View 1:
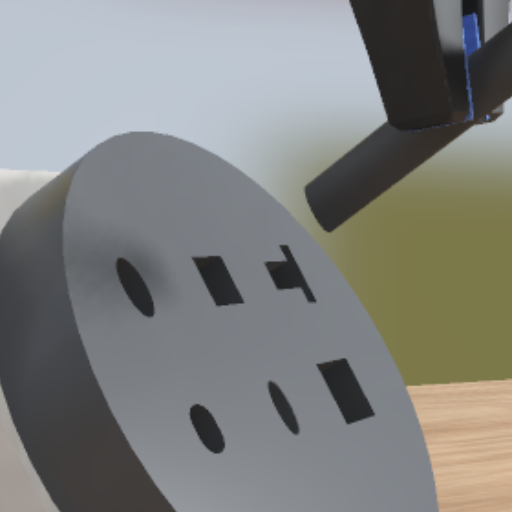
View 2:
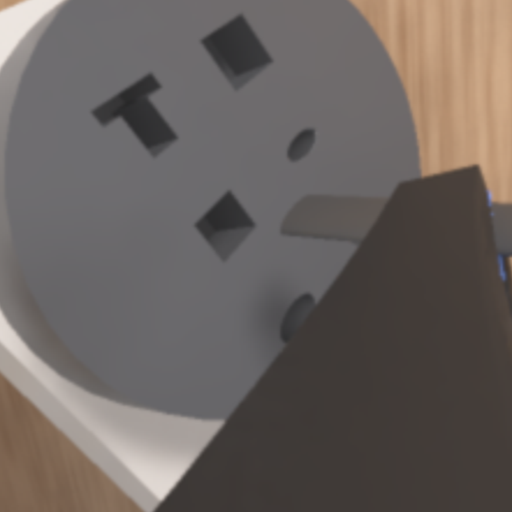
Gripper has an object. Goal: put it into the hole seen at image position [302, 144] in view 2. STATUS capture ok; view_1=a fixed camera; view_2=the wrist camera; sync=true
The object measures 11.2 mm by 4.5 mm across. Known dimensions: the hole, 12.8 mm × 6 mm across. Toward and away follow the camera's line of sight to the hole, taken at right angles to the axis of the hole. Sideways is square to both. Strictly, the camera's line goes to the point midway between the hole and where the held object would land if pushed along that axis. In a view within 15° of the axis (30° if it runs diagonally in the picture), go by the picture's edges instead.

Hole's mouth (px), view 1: [283, 407]
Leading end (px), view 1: [316, 210]
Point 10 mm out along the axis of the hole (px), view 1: [320, 386]
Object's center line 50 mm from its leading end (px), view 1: [498, 69]
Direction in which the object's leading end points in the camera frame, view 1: [-0.70, 0.41, 0.58]
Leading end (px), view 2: [296, 213]
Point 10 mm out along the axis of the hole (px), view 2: [327, 138]
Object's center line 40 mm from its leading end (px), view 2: [471, 225]
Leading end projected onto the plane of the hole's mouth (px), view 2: [219, 225]
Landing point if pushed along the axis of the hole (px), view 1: [219, 275]
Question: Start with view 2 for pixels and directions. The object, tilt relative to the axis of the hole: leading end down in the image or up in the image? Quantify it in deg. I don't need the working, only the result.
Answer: Up, 9 degrees
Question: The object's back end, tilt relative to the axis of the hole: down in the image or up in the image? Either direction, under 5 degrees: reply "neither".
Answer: Down
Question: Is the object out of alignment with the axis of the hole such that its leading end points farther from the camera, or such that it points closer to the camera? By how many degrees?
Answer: Closer, 5 degrees
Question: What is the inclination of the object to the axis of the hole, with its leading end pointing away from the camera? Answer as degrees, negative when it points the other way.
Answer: -5
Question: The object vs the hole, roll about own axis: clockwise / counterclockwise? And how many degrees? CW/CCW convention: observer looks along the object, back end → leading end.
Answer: Clockwise, 3 degrees
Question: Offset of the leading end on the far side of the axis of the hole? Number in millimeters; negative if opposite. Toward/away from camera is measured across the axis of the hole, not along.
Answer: -27.9
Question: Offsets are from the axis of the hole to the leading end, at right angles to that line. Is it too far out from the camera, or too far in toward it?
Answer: Too far in toward the camera, 27.9 mm.
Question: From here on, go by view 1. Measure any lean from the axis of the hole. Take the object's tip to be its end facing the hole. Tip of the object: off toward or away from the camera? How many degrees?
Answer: Away, 10°
